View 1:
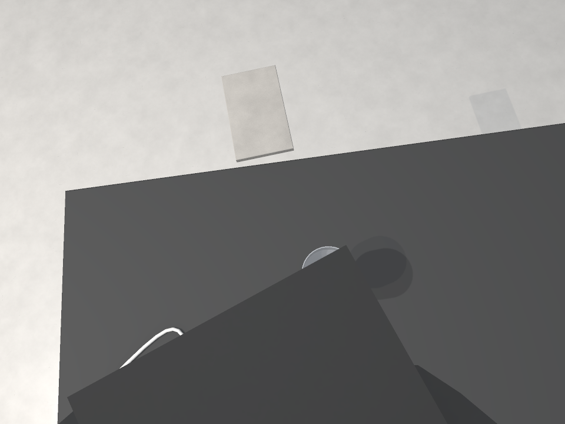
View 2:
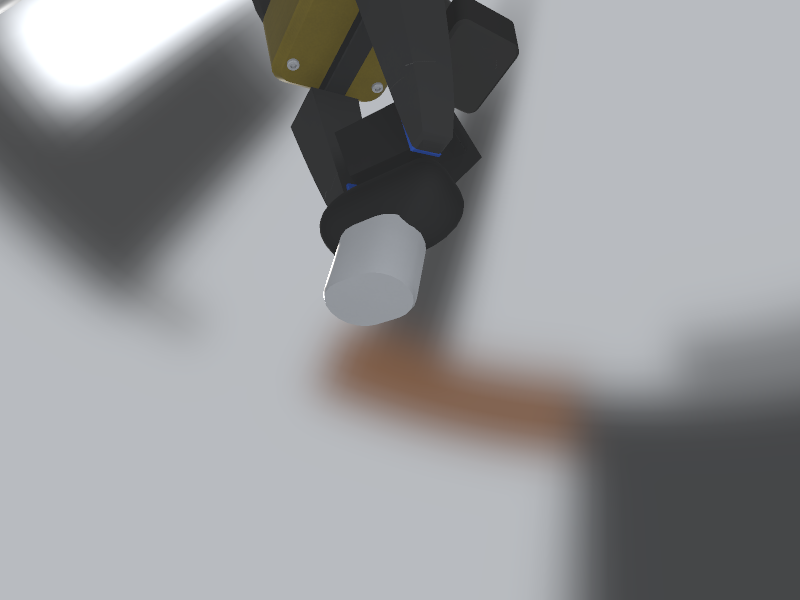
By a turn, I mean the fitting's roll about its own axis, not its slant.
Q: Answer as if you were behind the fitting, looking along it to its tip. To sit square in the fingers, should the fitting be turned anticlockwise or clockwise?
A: Clockwise
